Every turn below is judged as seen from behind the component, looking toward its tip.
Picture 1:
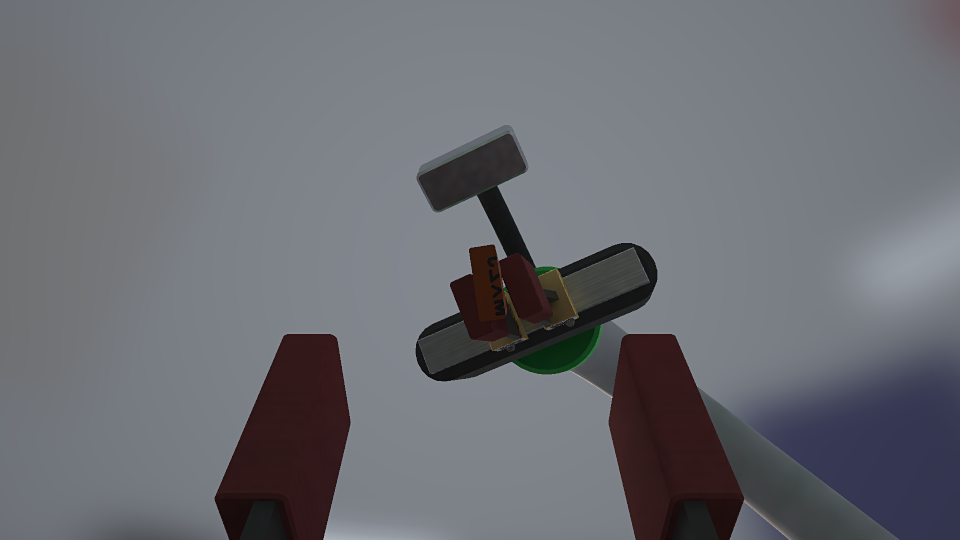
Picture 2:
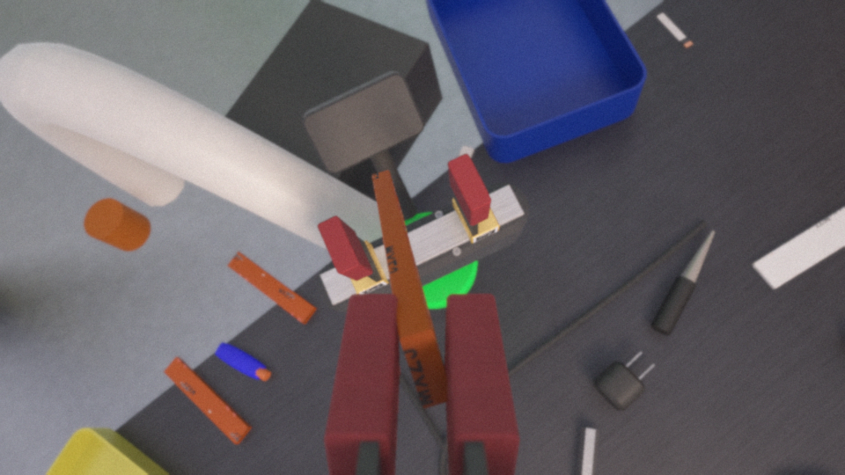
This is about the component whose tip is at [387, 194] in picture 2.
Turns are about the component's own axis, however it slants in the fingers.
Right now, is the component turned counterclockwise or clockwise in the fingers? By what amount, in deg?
counterclockwise, 14.7°
